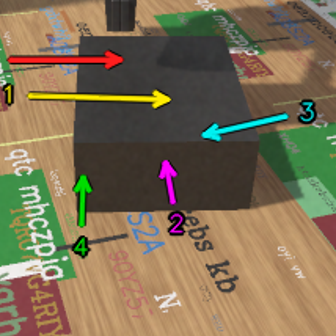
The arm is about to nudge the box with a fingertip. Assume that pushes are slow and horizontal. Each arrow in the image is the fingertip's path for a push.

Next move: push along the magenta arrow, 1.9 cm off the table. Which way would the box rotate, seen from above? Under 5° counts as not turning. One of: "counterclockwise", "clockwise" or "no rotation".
no rotation
